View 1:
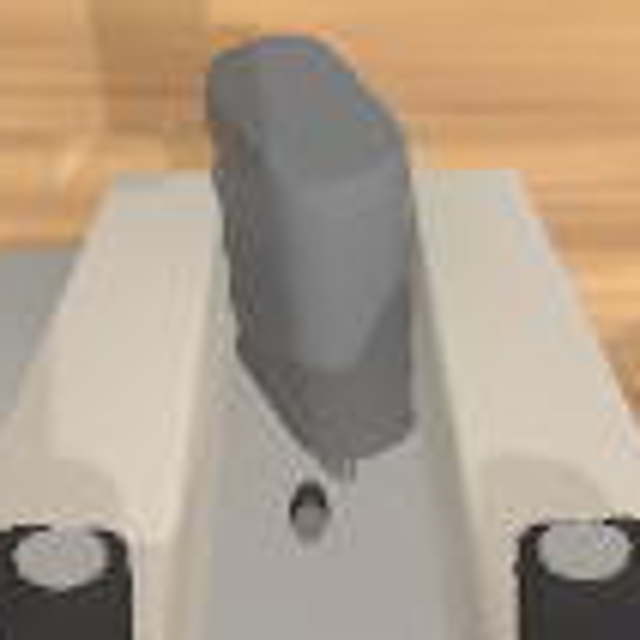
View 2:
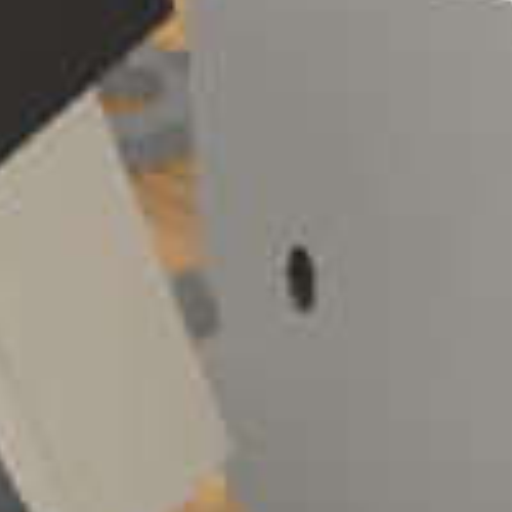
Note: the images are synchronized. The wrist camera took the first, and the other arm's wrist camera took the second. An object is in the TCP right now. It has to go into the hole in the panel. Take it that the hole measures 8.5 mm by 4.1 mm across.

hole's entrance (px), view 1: (309, 511)
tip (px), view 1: (332, 457)
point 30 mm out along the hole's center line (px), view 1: (303, 313)
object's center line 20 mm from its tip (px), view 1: (319, 321)
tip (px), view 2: (204, 298)
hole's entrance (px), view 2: (301, 279)
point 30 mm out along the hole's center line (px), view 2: (89, 403)
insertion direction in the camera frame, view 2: [0.65, -0.41, 0.64]
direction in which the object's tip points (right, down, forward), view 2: [0.61, -0.40, 0.69]
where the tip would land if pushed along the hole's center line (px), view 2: (284, 253)
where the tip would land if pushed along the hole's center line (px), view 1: (333, 528)
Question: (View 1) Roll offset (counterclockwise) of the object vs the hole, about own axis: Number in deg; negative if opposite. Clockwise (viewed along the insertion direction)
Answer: +27.6
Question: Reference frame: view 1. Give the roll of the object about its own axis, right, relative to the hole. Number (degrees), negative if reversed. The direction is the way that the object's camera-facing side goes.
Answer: +27.6
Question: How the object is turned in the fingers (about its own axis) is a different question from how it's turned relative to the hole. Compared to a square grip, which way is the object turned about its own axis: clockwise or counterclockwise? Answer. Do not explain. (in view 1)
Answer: counterclockwise
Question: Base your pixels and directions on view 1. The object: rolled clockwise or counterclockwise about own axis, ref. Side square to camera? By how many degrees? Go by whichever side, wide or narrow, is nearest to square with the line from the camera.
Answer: 23.7° counterclockwise
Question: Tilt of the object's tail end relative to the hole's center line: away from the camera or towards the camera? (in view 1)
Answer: towards
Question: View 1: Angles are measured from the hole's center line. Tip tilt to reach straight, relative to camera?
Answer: 1.7° toward the camera.
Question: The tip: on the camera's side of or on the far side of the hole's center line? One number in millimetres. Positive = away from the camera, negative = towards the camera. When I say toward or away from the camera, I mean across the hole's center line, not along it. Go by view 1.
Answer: -2.3
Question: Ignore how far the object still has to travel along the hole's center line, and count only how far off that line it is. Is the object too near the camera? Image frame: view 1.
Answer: Yes
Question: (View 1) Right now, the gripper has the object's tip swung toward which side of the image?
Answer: Right
